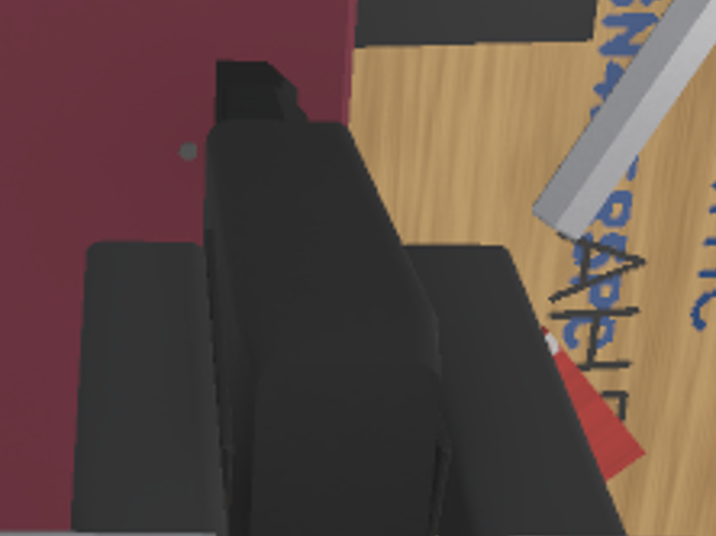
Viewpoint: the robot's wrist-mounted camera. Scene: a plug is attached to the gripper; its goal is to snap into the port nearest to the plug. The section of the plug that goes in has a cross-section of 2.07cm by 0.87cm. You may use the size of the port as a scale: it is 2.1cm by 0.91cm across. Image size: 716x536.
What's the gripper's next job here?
It's lined up and straight, so guide it straight in.
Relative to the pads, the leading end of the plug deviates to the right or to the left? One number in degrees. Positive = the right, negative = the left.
0
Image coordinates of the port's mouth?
(254, 151)
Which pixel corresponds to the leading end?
(260, 175)
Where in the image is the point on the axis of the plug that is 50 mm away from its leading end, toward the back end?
(329, 448)
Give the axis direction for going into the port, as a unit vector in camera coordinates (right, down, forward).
[0.01, -0.32, 0.95]
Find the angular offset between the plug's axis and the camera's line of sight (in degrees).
23°
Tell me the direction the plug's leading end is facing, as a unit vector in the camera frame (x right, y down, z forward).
[0.00, -0.32, 0.95]
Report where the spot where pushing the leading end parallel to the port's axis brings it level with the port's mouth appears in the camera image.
(254, 151)
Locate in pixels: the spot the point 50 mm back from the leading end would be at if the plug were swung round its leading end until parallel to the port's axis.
(326, 448)
